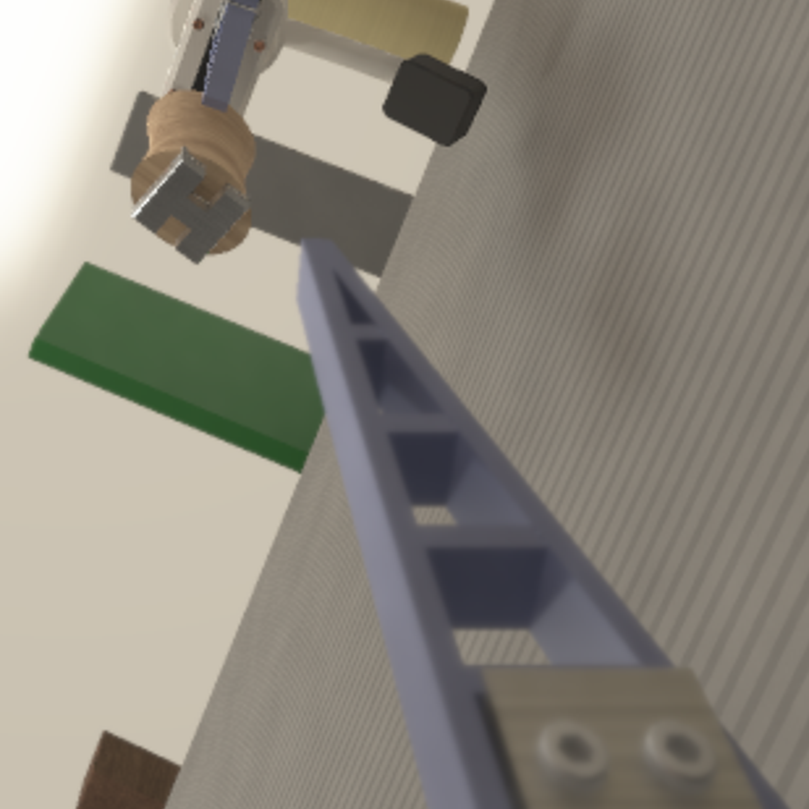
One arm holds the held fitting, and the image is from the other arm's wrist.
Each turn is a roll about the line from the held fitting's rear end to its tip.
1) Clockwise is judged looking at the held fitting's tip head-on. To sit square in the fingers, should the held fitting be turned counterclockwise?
yes
